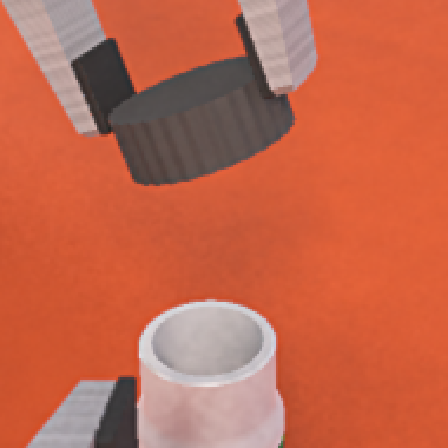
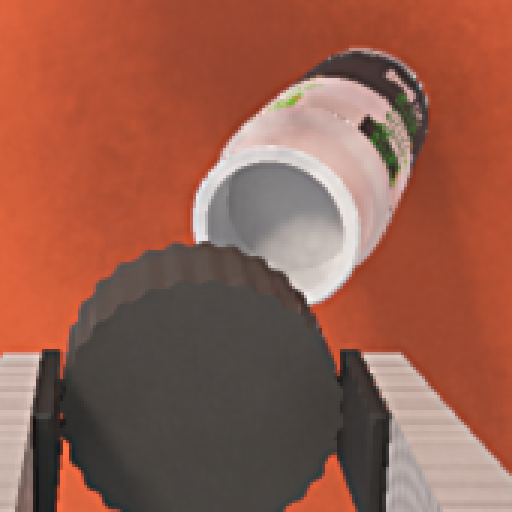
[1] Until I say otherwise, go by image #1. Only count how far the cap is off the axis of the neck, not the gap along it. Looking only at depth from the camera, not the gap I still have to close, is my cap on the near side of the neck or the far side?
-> It's on the far side.
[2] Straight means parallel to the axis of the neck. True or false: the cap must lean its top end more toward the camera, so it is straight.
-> True
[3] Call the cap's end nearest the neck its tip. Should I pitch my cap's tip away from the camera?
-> Yes.
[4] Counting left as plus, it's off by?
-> -2.2 mm
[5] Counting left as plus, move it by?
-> 2.2 mm
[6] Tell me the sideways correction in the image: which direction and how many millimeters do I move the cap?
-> Left, 2.2 mm
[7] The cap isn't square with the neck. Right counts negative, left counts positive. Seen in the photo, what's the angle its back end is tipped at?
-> 19°
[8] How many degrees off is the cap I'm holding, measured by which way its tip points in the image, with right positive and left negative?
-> 19°
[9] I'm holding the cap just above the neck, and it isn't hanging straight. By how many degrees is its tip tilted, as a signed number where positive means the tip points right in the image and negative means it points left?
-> 19°
